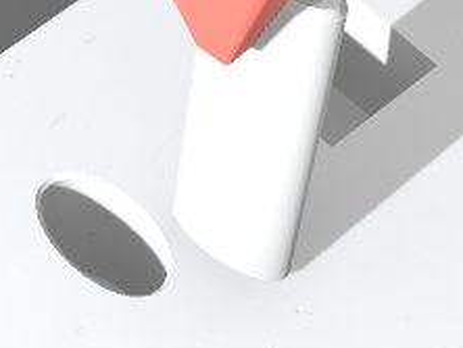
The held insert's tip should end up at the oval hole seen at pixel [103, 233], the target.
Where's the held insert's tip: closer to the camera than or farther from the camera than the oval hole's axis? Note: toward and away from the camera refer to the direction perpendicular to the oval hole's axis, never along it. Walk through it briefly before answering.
Tip at [229, 239], oval hole at [103, 233]
Gap along the axis ≈ 0.7 mm
Pushed straight in, it lands at [229, 241]
Its miss has a component of 9.0 px closer to the camera
Scale that way ≈ 5.5 px/mm
Offset = 9.0 / 5.5 = 1.6 mm
So: closer
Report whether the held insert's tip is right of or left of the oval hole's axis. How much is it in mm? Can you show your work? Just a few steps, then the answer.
Tip at [229, 239], oval hole at [103, 233]
Gap along the axis ≈ 0.7 mm
Pushed straight in, it lands at [229, 241]
Its miss has a component of 126.3 px right
Scale that way ≈ 6.46 px/mm
Offset = 126.3 / 6.46 = 19.6 mm
So: right, 19.6 mm
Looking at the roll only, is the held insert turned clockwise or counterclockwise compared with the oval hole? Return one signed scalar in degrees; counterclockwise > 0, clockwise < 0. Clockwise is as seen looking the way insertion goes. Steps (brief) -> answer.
Across its tip, its midline runs from [181, 203] to [278, 275]
Matched to the oval hole, that would run from [187, 199] to [273, 280]
So it's rolled about 7° counterclockwise
So: 7
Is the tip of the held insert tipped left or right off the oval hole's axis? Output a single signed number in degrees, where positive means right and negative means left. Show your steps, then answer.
Tip at [229, 239]
30 mm back along its center line: [253, 115]
If it were straight, that would be at [233, 128]
The difference has a component of 20.3 px right
At about 6.89 px/mm, that's 20.3 / 6.89 = 2.9 mm
Its back end leans asin(2.9 / 30) = 6° that way, so its tip points left
So: -6
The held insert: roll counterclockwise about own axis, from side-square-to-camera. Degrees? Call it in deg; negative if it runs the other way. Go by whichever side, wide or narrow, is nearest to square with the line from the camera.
-31
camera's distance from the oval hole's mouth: 37.7 cm
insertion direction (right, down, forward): [0.00, 0.64, 0.77]
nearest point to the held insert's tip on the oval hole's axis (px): [103, 231]
